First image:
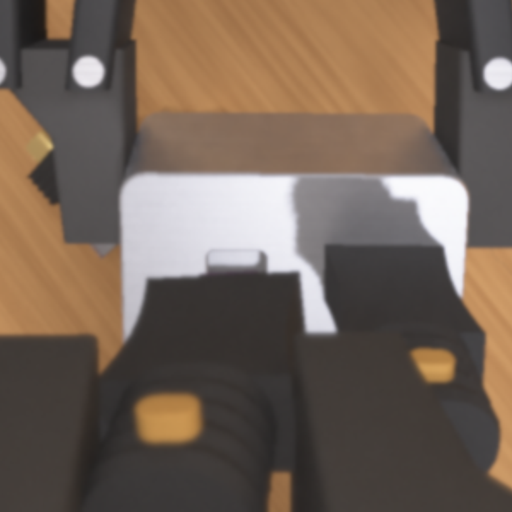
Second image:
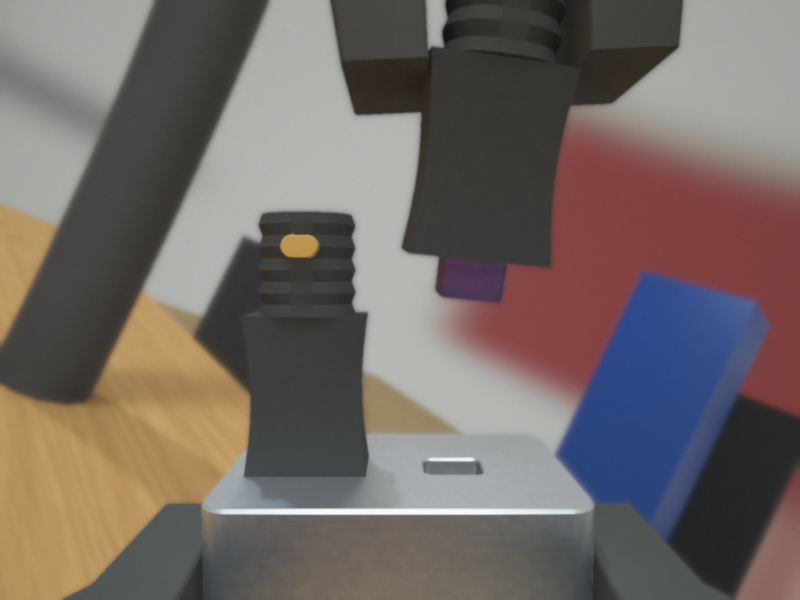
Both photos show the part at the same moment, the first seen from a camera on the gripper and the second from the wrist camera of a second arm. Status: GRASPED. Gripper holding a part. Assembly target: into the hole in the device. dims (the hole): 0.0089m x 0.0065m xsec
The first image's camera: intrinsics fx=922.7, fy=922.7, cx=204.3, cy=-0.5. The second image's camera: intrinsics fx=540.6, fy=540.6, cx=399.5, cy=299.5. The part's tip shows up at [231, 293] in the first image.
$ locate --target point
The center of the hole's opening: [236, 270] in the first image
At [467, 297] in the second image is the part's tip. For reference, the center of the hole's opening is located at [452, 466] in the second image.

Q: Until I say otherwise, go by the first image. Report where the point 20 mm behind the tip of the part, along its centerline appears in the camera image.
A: [209, 377]
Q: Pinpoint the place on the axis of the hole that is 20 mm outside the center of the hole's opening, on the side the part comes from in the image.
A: [236, 346]
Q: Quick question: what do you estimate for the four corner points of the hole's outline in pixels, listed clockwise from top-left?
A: [207, 250], [266, 251], [265, 290], [207, 290]
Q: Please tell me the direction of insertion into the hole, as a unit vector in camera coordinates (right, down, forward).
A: [0.03, -0.20, 0.98]
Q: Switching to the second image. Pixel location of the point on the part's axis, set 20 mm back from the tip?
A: [487, 139]
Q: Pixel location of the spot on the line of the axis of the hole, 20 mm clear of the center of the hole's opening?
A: [453, 337]
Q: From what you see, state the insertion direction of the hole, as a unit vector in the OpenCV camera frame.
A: [0.00, 1.00, 0.06]
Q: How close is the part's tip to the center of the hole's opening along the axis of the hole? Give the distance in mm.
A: 26.7 mm
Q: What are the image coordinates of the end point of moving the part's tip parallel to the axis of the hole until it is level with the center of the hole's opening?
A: [465, 496]
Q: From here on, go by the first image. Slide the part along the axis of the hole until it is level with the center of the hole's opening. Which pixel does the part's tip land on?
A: [232, 201]
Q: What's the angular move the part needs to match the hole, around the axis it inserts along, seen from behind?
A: 6 degrees clockwise
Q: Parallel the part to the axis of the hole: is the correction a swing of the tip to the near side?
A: Yes
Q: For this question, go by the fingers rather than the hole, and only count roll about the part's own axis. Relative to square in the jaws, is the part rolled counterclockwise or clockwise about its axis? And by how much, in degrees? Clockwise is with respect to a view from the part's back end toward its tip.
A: 6° counterclockwise
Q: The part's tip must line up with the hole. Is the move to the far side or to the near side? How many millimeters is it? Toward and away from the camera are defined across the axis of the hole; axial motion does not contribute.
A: 11.2 mm to the far side
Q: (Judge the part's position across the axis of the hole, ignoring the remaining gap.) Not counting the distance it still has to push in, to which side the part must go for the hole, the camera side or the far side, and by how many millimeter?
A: To the far side, 11.2 mm.
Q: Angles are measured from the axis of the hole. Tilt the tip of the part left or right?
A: Left
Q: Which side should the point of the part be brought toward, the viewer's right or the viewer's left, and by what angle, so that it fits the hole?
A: The viewer's left, 6°
